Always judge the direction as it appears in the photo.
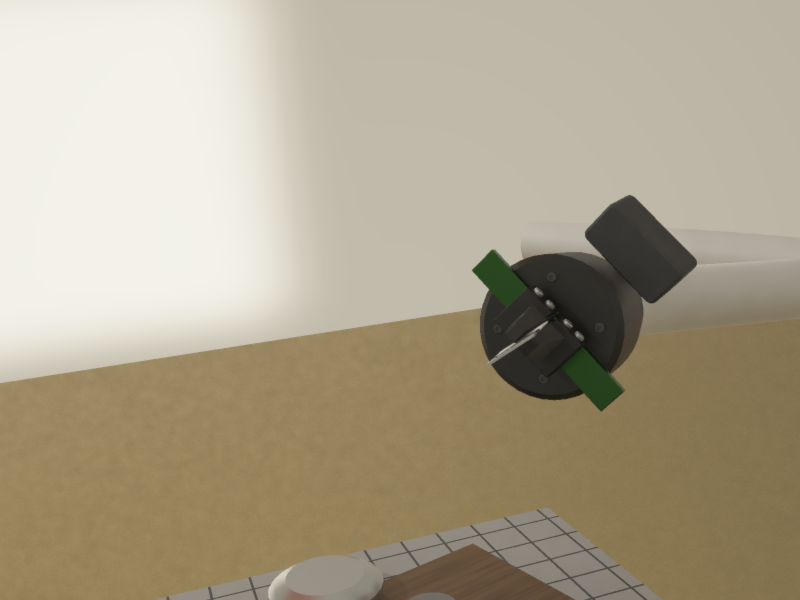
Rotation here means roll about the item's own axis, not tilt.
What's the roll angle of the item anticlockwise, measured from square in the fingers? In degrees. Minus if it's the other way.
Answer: -10
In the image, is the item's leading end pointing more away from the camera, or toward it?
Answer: toward
